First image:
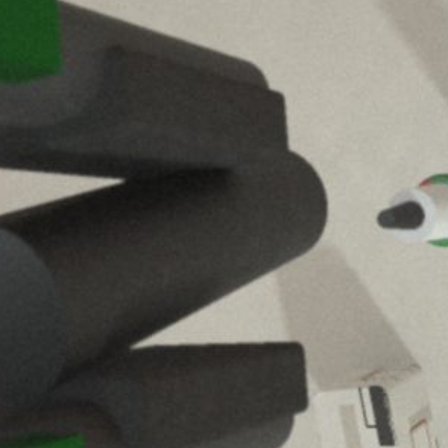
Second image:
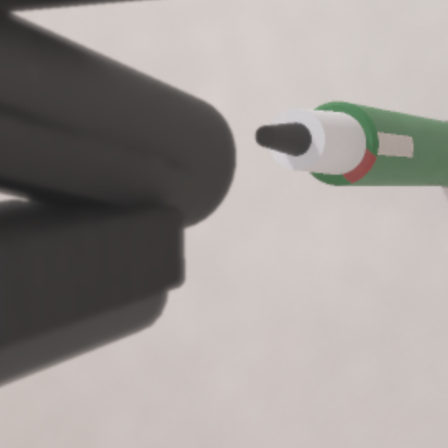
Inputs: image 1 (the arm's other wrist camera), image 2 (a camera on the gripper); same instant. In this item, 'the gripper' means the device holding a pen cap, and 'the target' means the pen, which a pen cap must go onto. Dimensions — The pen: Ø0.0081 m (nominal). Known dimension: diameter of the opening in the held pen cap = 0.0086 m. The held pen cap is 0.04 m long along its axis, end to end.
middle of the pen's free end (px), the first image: (385, 219)
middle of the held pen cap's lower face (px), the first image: (276, 203)
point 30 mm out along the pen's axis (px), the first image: (267, 237)
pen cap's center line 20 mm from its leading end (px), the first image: (169, 246)
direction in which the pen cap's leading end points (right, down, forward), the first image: [0.51, -0.20, 0.84]
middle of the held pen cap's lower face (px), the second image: (177, 162)
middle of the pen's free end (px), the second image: (264, 136)
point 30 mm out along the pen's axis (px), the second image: (119, 122)
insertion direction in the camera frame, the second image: [0.56, 0.11, 0.82]
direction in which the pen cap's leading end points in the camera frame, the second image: [0.56, 0.25, 0.79]
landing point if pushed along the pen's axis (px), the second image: (282, 166)
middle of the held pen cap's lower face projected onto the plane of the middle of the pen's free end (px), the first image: (367, 195)
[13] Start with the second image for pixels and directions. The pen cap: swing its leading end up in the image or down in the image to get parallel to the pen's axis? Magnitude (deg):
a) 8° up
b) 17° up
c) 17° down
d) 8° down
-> a
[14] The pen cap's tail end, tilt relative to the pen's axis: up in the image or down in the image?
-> up
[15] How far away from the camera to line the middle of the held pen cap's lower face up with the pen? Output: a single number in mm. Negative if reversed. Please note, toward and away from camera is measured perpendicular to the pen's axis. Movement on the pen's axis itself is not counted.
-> 2
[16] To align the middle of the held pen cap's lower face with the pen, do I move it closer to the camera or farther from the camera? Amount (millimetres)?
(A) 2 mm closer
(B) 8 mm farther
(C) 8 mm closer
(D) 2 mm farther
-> D
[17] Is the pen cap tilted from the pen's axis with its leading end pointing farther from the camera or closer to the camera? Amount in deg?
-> 1° closer
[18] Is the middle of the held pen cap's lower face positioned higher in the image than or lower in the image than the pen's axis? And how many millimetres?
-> 3 mm lower
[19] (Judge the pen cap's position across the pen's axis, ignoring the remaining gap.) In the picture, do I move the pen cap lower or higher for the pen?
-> Move it higher in the picture.
